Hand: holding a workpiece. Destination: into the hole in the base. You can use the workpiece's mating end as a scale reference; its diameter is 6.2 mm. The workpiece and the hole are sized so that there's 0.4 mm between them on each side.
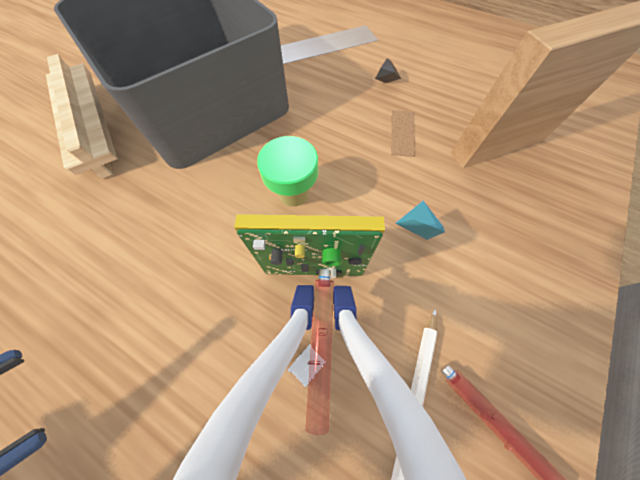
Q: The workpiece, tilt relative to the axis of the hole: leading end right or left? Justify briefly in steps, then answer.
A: Leading end at (325, 270)
50 mm back along its center line: (319, 372)
If it were straight, that would be at (323, 374)
The difference has a component of 4.0 px left
At about 2.12 px/mm, that's 4.0 / 2.12 = 1.9 mm
Its rear end leans asin(1.9 / 50) = 2° that way, so its leading end points right
So: Right

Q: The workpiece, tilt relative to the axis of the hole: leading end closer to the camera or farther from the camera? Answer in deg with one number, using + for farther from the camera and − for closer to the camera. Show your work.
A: If it were straight, the workpiece would be seen about 73° from end-on
It's seen about 81° from end-on
Its rear end leans 81 - 73 = 8° farther from the camera, so its leading end points closer to the camera
So: -8

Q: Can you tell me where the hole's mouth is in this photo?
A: (331, 263)

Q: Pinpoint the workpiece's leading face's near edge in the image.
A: (325, 269)

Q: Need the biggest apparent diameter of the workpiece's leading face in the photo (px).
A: 11 px

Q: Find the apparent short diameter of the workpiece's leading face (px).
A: 2 px

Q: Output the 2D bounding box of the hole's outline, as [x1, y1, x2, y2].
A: [325, 261, 338, 265]

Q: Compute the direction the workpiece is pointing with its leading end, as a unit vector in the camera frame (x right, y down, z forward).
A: [0.06, -0.96, 0.27]

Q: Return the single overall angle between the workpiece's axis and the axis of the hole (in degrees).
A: 8°
